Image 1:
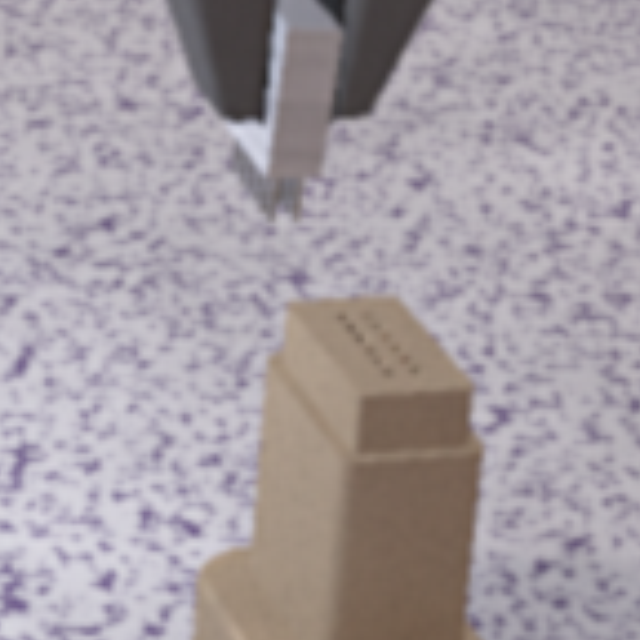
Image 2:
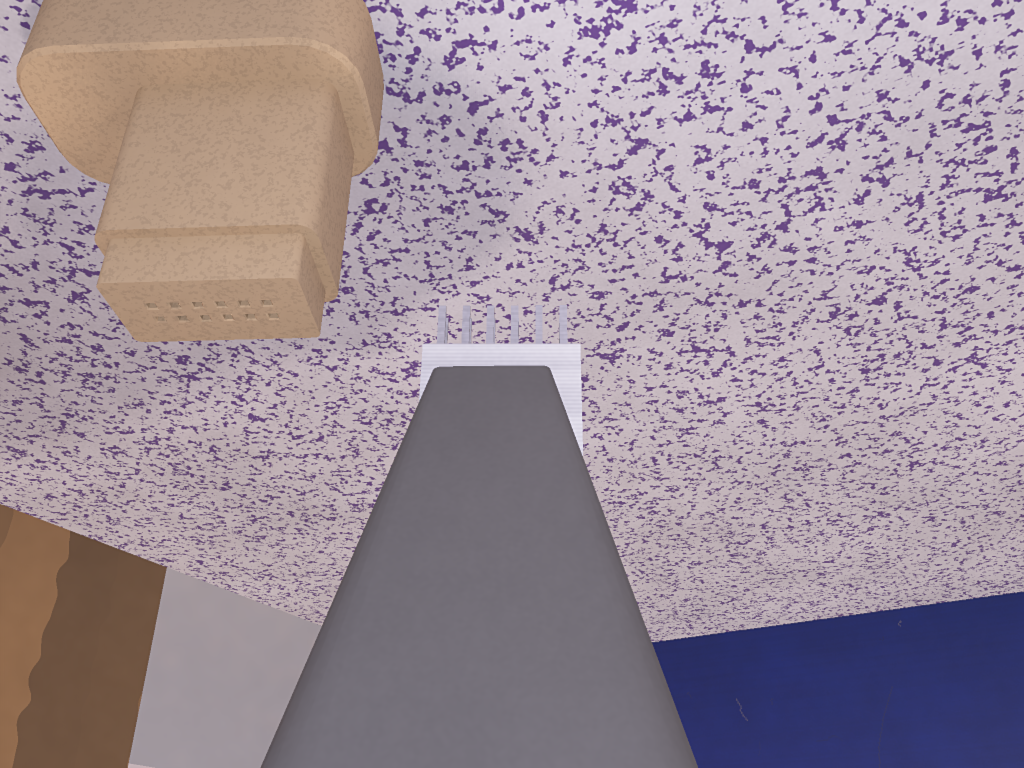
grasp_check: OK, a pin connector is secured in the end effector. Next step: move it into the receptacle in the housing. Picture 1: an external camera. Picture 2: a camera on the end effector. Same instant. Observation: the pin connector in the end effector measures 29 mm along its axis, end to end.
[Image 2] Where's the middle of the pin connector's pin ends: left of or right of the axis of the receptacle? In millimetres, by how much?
42.5 mm right
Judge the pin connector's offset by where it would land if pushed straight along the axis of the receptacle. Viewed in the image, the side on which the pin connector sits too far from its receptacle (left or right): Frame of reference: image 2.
Right
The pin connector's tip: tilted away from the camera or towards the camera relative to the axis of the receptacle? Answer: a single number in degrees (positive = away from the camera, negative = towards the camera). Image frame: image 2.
-3
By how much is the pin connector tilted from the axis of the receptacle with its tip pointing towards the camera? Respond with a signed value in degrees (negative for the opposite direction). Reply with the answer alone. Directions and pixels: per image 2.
3
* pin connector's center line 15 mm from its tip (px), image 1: (277,96)
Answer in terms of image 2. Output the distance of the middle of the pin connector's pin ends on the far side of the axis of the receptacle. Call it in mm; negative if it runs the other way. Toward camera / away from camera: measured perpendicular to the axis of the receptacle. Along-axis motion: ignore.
-12.1
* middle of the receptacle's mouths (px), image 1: (378,343)
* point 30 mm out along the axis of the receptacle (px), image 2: (176,494)
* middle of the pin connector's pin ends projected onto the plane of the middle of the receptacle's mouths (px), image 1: (262,215)
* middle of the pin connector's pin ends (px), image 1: (263,197)
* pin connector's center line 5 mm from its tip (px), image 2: (502,343)
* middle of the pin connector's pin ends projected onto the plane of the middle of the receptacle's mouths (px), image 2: (503,298)
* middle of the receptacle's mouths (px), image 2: (212,311)
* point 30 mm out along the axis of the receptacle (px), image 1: (399,125)
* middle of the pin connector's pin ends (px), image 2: (503,313)
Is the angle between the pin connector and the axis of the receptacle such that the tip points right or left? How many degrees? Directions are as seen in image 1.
3° left
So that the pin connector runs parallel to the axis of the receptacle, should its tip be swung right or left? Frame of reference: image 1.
right
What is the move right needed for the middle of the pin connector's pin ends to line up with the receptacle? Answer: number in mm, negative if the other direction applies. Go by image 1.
17.0
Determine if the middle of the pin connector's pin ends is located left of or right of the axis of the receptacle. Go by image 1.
left
